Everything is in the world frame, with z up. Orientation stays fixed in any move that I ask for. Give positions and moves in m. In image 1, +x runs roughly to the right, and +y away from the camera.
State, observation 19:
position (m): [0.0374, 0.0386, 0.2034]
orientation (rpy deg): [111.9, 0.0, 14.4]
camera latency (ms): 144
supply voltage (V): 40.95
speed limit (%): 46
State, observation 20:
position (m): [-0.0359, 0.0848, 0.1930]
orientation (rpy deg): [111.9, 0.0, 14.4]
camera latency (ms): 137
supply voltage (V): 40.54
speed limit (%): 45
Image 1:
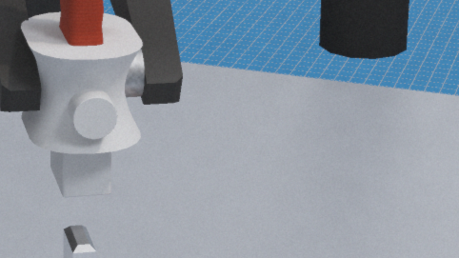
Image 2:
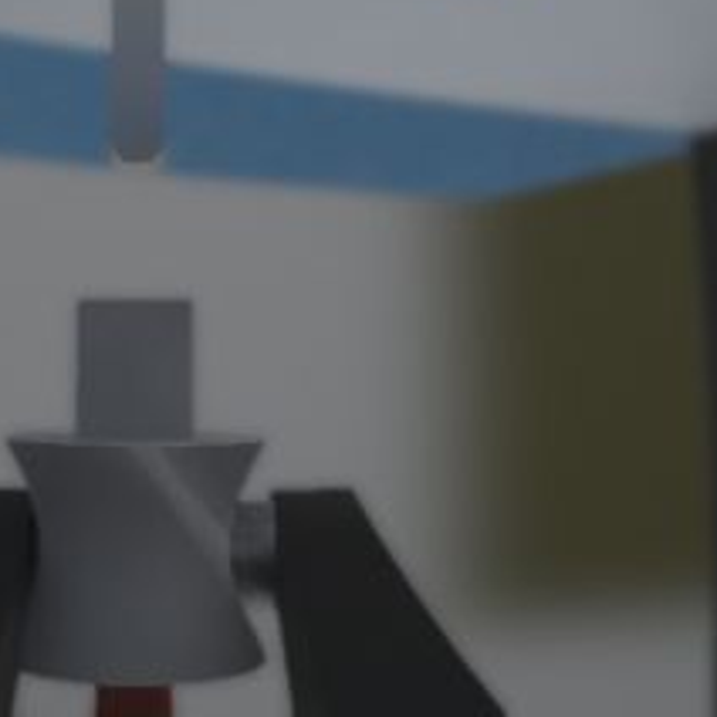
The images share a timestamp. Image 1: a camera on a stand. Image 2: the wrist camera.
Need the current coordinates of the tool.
[-0.0359, 0.0848, 0.1930]
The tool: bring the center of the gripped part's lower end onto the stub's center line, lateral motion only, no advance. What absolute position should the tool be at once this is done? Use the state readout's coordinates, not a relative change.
[-0.0359, 0.0848, 0.1930]
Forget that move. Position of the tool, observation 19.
[0.0374, 0.0386, 0.2034]
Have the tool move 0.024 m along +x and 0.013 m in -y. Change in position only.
[0.0240, -0.0130, 0.0000]
